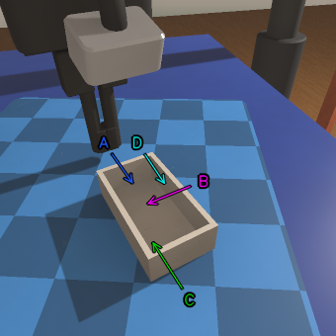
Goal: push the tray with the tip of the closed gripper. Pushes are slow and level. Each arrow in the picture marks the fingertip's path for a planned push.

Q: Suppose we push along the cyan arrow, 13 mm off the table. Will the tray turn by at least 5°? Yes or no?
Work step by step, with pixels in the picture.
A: The push goes from (145, 154) to (164, 183).
In the picture, it goes mostly down.
The center of mass is at (151, 210).
The push's line passes right of the center of mass.
Pushing down, right of the center of mass, turns it clockwise.
Answer: Yes
